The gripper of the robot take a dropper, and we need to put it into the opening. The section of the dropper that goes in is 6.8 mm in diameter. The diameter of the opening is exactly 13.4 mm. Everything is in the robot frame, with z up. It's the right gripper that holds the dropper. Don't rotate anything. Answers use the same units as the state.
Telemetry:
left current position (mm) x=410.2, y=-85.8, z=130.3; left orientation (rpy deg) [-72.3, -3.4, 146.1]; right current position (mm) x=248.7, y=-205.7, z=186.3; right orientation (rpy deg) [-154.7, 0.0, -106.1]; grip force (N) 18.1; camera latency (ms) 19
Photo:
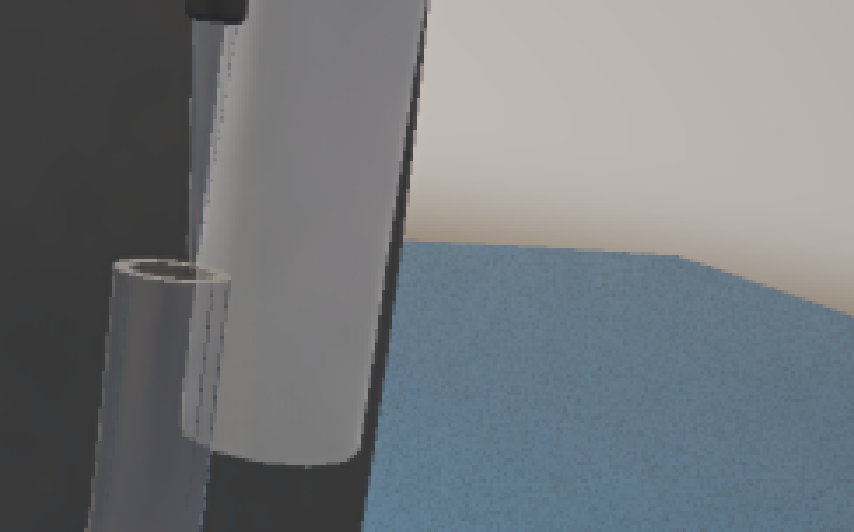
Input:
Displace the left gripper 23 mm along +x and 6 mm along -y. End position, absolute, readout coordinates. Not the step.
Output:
x=433.2, y=-91.8, z=130.3
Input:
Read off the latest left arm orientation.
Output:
[-72.3, -3.4, 146.1]
